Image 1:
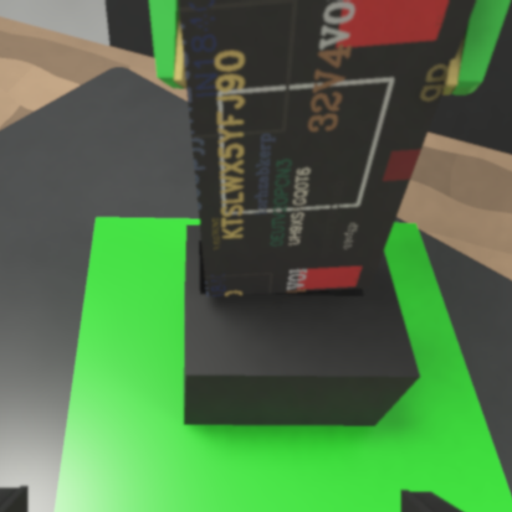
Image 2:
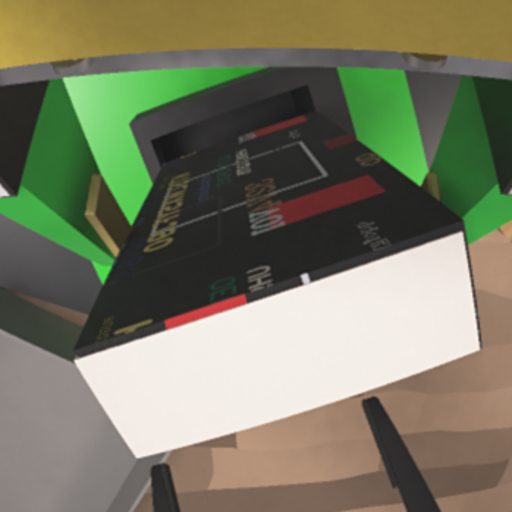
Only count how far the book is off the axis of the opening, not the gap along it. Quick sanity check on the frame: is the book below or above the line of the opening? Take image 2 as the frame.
Below
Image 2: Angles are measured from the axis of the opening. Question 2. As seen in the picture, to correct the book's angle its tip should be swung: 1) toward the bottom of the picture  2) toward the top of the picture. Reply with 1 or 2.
1
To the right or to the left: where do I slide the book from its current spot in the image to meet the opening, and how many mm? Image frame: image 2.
To the left, 2.0 mm
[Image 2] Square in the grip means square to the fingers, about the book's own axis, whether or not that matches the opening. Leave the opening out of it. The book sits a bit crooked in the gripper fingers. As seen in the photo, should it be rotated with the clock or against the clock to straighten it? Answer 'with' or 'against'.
with
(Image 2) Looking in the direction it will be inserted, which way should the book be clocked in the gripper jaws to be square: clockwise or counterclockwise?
Clockwise
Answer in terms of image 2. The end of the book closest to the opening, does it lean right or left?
It leans right.
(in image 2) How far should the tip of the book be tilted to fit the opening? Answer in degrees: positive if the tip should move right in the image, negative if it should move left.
-6°
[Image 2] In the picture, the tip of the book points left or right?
right
